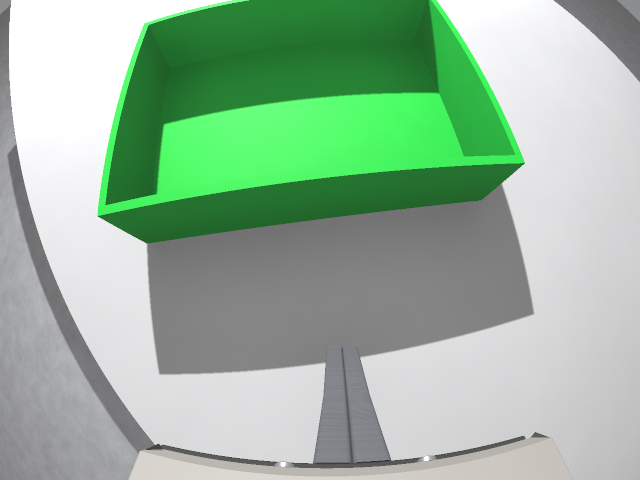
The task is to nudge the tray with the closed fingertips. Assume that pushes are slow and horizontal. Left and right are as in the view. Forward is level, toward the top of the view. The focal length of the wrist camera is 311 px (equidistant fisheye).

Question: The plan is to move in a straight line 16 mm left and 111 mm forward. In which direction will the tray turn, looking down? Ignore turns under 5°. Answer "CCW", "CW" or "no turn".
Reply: no turn
